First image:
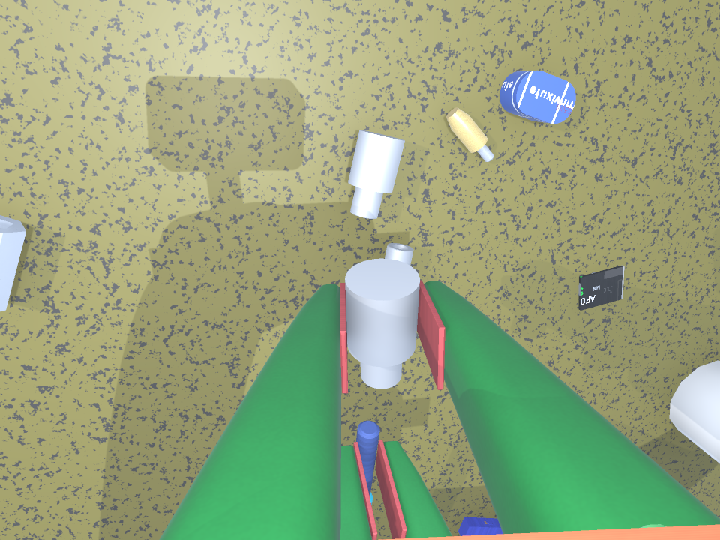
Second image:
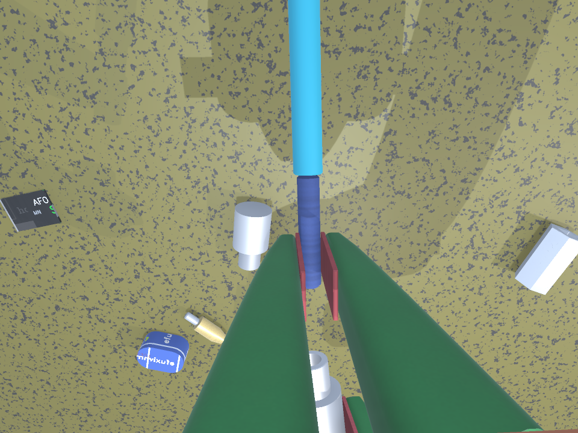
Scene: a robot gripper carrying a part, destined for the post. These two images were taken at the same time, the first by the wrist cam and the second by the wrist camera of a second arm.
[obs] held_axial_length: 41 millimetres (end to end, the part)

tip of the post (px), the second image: (310, 286)
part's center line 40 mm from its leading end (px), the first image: (382, 281)
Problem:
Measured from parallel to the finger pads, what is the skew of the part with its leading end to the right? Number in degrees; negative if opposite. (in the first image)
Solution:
0.0
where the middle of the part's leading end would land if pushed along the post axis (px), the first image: (372, 433)
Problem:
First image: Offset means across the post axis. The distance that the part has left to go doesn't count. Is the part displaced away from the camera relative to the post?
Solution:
No
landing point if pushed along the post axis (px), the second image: (308, 289)
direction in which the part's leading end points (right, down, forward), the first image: [0.01, 0.84, 0.55]
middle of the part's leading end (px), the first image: (381, 374)
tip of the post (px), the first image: (368, 427)
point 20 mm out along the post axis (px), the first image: (373, 391)
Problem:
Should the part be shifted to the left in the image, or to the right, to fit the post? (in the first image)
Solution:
It should be shifted to the left.
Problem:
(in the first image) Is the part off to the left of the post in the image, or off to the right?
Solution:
It's off to the right.
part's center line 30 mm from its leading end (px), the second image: (317, 419)
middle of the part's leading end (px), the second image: (310, 359)
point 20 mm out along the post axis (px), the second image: (311, 329)
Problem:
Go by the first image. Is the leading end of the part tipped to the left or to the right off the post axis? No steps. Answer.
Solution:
right
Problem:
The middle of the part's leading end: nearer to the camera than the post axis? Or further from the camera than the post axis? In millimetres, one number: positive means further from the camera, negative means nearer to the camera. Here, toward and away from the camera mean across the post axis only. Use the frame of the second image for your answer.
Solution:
-3.2
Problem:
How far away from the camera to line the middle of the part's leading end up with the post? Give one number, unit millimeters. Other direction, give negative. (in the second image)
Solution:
3.2
